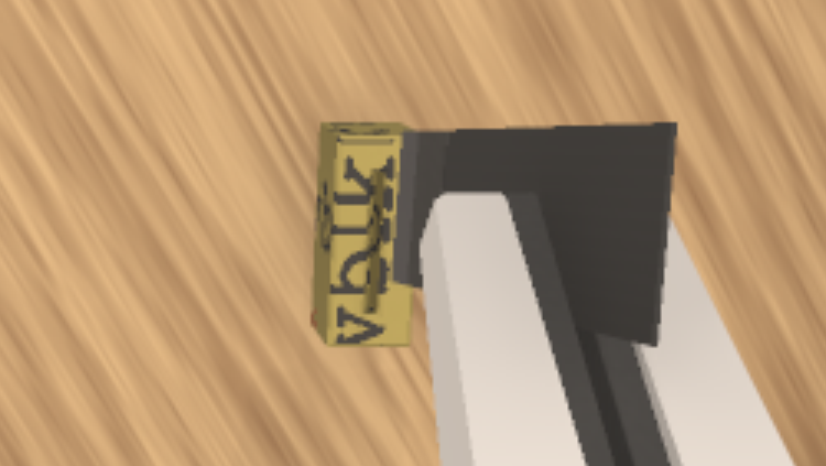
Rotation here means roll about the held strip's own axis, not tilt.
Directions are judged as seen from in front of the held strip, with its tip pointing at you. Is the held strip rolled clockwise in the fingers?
no

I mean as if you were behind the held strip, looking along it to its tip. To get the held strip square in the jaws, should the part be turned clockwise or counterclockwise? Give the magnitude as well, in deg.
3° counterclockwise
